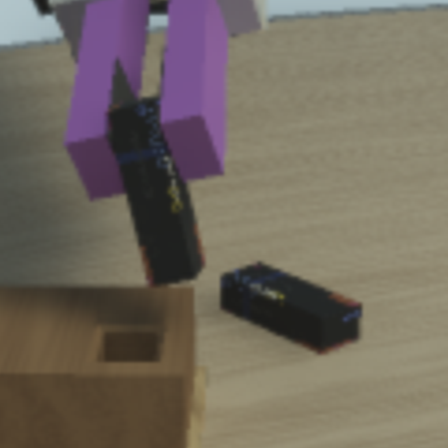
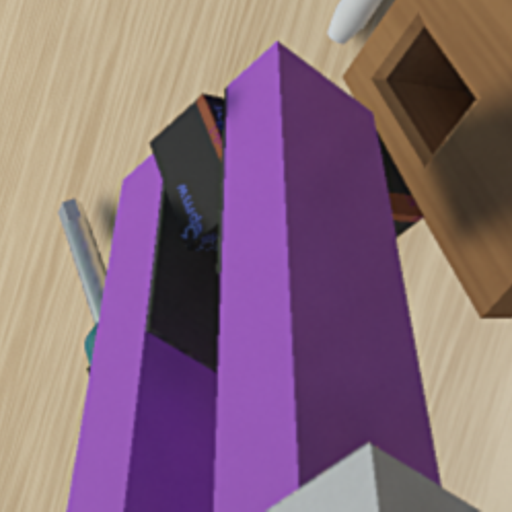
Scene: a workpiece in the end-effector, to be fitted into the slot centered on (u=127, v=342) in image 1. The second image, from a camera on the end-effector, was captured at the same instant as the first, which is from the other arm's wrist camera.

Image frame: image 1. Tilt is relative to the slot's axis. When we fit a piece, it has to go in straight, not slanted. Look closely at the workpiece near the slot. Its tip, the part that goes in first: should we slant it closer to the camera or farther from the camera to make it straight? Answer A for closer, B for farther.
B

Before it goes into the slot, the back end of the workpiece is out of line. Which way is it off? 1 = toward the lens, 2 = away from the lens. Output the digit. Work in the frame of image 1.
2

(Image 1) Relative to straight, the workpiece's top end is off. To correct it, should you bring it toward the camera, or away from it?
toward

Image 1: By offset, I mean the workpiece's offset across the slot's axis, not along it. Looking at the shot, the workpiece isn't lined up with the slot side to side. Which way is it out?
Right

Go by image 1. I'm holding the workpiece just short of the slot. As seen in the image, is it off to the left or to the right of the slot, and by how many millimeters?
To the right, 13 mm

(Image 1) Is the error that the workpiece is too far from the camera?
Yes

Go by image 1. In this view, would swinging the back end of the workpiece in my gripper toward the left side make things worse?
Yes
